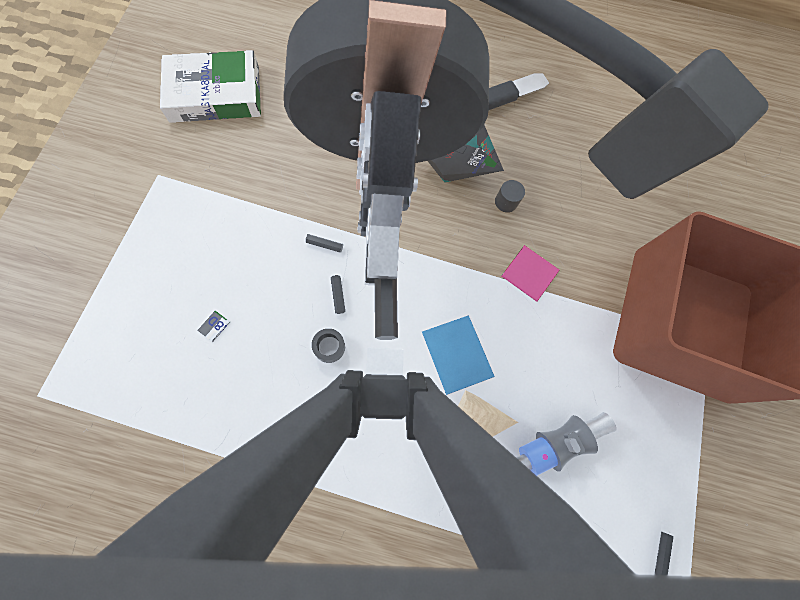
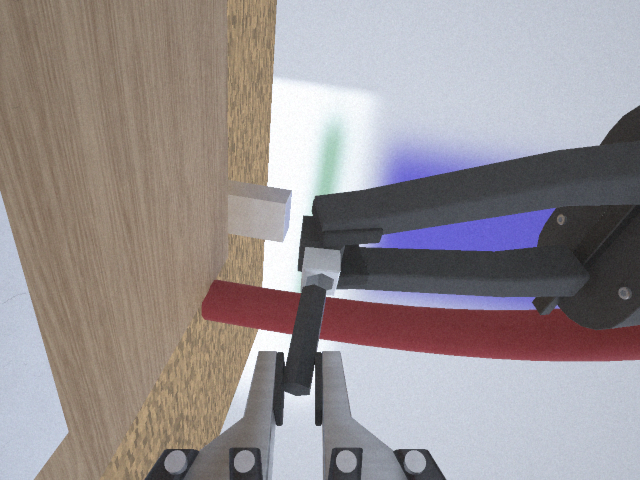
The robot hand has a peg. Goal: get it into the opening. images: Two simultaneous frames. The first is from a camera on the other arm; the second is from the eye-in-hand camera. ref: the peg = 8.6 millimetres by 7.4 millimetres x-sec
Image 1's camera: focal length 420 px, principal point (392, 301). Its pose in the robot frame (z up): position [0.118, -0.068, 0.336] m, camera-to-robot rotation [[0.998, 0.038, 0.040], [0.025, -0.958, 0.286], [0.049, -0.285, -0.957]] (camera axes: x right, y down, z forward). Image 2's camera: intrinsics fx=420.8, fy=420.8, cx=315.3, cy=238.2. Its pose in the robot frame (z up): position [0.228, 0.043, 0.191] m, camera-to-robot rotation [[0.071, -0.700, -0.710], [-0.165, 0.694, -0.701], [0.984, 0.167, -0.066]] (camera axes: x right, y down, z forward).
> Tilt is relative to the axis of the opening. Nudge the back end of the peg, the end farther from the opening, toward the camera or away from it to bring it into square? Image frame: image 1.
Toward the camera

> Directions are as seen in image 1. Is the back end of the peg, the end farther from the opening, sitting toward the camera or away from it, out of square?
Away from it

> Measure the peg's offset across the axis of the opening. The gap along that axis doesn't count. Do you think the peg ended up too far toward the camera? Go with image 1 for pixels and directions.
No

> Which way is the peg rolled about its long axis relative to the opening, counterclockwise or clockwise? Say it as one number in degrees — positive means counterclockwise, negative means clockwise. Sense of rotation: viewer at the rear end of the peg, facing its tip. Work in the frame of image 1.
6

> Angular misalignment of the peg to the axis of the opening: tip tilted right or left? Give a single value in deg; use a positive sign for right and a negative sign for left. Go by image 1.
3

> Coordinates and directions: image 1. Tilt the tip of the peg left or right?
Left
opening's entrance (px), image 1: (385, 348)
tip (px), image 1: (386, 338)
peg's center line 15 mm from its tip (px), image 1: (385, 298)
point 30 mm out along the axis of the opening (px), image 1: (388, 267)
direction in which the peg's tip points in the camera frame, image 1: [0.02, 0.96, -0.27]
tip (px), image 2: (314, 292)
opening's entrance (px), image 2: (319, 283)
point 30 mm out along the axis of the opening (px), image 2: (317, 370)
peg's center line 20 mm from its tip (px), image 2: (303, 350)
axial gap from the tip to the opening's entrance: 4 mm
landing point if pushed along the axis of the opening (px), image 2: (314, 282)
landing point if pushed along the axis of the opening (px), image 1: (386, 348)
